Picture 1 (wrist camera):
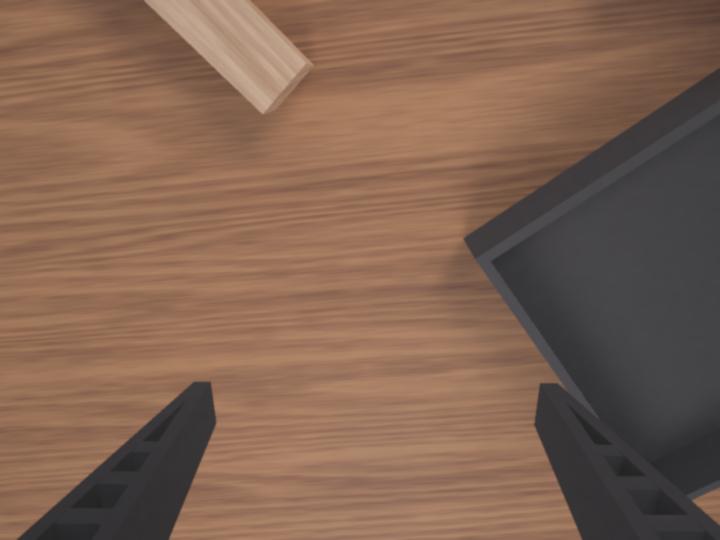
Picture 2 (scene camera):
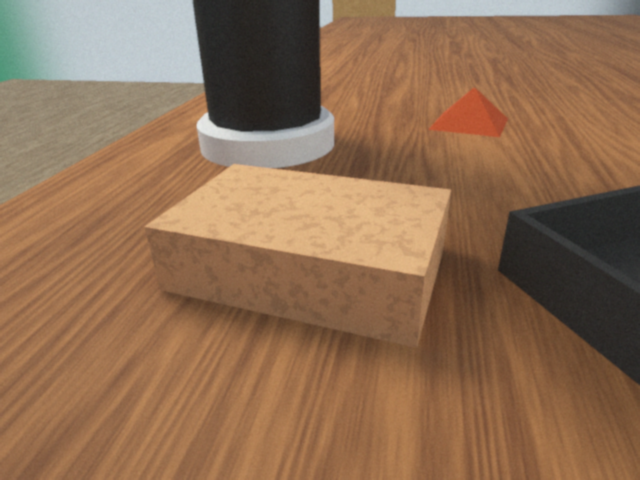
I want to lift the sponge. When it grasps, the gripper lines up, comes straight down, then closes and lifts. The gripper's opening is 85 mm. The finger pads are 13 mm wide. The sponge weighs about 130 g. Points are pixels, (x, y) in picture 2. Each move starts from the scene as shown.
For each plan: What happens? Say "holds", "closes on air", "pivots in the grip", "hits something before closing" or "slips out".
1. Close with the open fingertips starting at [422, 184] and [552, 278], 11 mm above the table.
hits something before closing
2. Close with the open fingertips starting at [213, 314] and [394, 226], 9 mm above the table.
hits something before closing
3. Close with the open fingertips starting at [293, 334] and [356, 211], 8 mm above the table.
holds
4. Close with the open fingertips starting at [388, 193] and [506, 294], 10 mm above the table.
slips out
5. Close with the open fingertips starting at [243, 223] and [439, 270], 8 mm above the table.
hits something before closing
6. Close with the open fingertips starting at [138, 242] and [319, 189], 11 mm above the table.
slips out
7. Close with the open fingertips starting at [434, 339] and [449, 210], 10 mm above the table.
holds
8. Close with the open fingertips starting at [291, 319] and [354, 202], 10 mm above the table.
holds
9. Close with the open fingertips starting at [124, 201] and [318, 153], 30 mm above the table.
closes on air
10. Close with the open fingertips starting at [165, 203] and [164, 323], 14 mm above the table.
slips out
